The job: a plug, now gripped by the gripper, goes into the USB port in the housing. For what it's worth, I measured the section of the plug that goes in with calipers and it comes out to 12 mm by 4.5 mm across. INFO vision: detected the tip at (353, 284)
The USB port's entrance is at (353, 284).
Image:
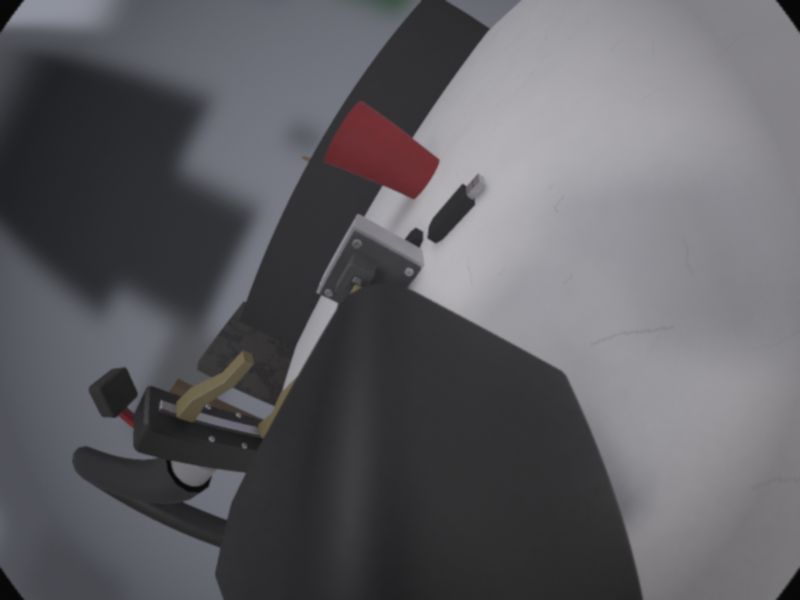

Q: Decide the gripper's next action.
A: It's lined up and straight, so push it straight in.
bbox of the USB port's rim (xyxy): [345, 274, 362, 293]
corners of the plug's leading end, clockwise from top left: (355, 275), (361, 278), (352, 293), (346, 290)
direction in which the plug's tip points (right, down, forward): [0.00, -0.58, 0.82]
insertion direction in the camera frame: [0.00, -0.57, 0.82]
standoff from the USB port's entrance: 0.2 mm
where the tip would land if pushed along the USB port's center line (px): (353, 284)
